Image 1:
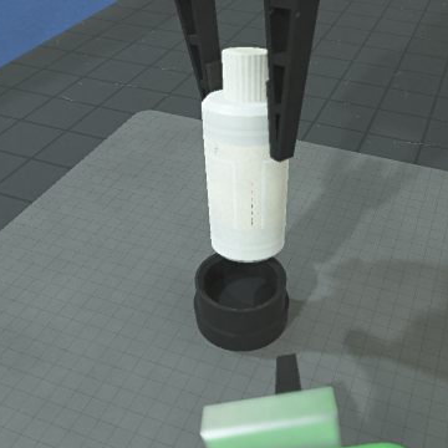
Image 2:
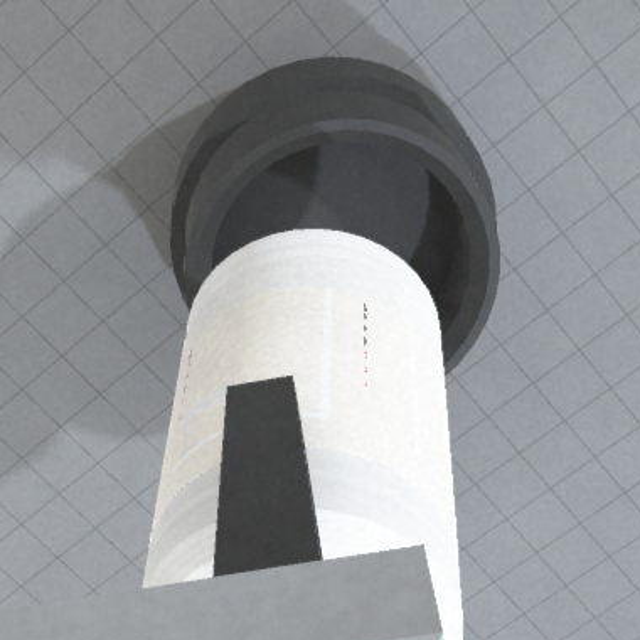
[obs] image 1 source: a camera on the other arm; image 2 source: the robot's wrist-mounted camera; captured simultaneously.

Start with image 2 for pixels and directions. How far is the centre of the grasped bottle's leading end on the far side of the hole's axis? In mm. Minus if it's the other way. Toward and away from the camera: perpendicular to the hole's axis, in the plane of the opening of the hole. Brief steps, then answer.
Image 2: leading end at (312, 332), hole at (341, 276)
Image 1: leading end at (248, 246), hole at (240, 277)
Let g be the gap along the axis, d the offset away from image 2's camera, and s the offset to the right in image 2
s ≈ -4.9 mm
In image 2 it looks 5.5 mm out along the axis: 0.36 g + 0.93 d + 0.03 s = 5.5
In image 1 it looks 12.5 mm out along the axis: 0.73 g + 0.53 d - 0.43 s = 12.5
Solving: g = 13.7 mm, d = 0.8 mm
Answer: 0.8
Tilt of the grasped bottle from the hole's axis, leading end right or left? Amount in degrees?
Right, 7°
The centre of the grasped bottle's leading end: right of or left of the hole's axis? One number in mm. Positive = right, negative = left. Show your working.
Leading end at (312, 332), hole at (341, 276)
Gap along the axis ≈ 13.6 mm
Pushed straight in, it lands at (305, 290)
Its miss has a component of 38.9 px left
Scale that way ≈ 7.98 px/mm
Offset = 38.9 / 7.98 = 4.9 mm
Answer: -4.9
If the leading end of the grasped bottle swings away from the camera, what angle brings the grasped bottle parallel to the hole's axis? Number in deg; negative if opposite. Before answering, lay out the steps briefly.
Leading end at (312, 332)
20 mm back along its center line: (308, 432)
If it were straight, that would be at (326, 405)
The difference has a component of 24.3 px away from the camera
At about 8.36 px/mm, that's 24.3 / 8.36 = 2.9 mm
Its tail end leans asin(2.9 / 20) = 8° that way, so its leading end points towards the camera
Answer: 8
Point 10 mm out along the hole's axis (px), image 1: (240, 259)
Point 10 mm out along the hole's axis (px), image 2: (349, 305)
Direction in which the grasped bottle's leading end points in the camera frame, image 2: [0.09, -0.63, 0.77]
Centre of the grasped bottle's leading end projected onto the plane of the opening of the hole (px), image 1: (248, 271)
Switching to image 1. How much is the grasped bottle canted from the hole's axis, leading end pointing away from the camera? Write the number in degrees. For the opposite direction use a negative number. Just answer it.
-11
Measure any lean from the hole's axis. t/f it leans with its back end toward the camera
false
